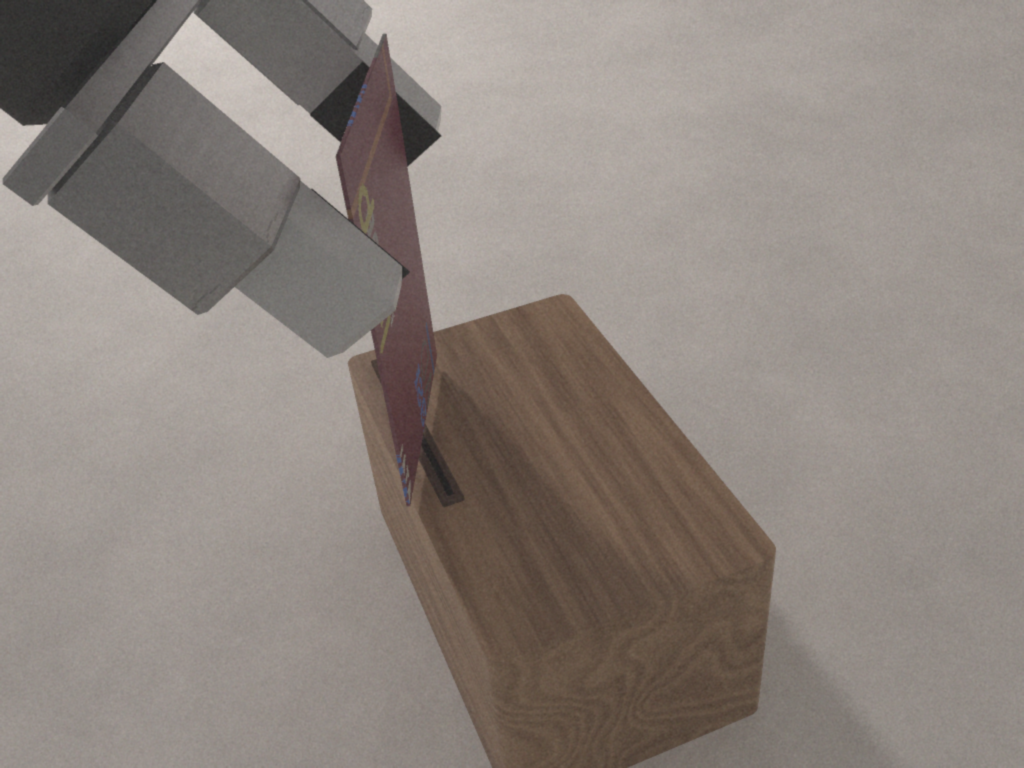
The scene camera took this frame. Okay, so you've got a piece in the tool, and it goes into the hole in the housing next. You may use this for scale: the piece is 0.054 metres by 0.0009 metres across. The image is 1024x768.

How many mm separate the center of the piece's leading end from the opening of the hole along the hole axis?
1 mm
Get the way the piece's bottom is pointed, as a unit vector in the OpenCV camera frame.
[0.08, 0.77, 0.64]
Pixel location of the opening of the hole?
(413, 422)
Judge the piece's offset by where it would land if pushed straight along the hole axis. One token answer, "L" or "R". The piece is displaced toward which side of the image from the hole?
R
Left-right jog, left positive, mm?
2 mm
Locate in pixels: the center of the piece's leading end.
(423, 425)
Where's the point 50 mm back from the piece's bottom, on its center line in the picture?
(391, 249)
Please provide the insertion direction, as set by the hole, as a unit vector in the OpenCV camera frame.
[0.08, 0.77, 0.64]
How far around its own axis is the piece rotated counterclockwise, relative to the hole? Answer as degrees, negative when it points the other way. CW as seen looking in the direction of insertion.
-25
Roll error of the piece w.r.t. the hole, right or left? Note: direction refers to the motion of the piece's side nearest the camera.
left
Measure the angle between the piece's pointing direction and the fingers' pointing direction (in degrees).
39°
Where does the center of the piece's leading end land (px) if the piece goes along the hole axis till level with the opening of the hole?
(423, 429)
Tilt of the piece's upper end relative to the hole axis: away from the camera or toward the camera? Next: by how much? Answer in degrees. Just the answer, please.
0°
